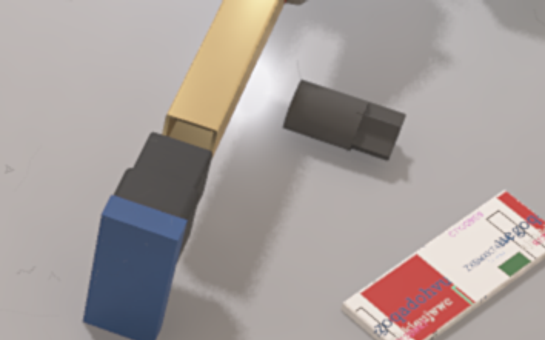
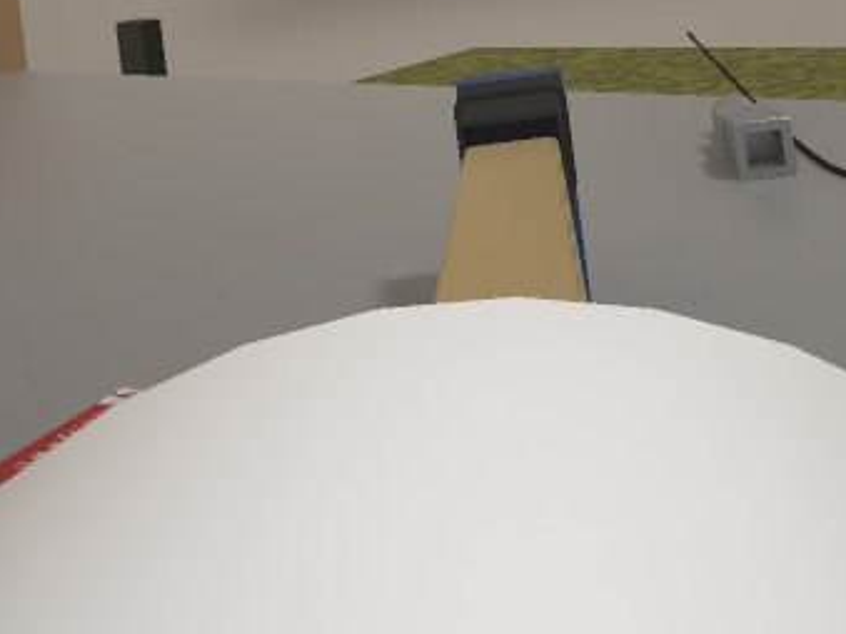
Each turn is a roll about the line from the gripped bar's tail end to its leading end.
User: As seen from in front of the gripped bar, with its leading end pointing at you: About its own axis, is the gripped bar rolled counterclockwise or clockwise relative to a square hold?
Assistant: clockwise
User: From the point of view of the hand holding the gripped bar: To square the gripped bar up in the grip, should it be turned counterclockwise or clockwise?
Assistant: clockwise
